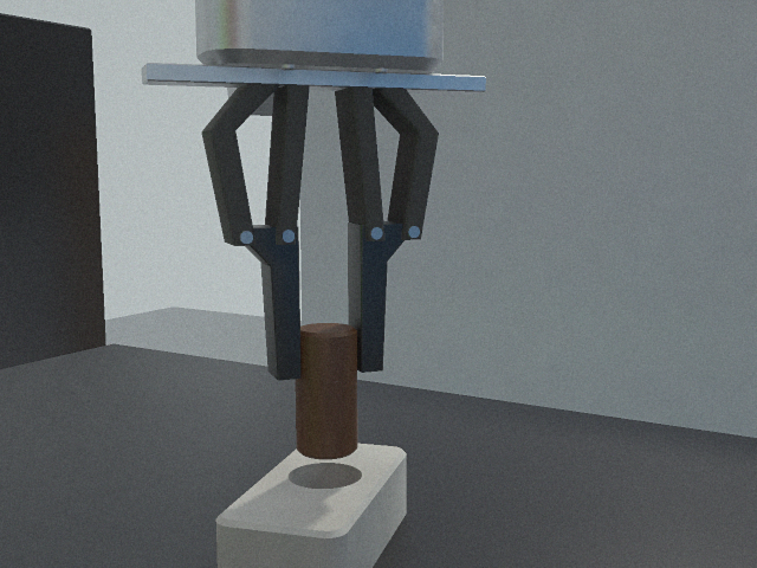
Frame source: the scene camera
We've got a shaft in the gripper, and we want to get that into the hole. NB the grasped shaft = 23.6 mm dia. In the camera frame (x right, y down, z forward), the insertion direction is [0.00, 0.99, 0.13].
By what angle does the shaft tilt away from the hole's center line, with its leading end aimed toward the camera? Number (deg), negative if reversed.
0.0
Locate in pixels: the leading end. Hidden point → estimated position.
[327, 450]
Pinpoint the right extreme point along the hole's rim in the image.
[362, 474]
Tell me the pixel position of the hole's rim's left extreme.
[288, 476]
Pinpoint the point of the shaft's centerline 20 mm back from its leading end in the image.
[326, 400]
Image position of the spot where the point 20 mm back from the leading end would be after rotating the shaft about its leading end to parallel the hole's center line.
[326, 400]
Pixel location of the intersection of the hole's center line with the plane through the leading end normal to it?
[324, 450]
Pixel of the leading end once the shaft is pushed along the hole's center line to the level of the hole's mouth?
[327, 475]
